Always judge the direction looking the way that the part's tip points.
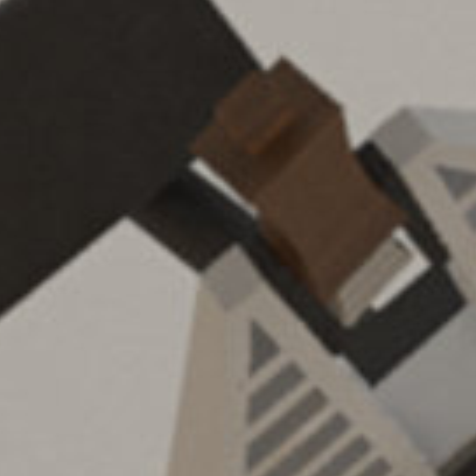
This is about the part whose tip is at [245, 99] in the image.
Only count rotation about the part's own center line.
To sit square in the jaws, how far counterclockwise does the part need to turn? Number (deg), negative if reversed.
+7
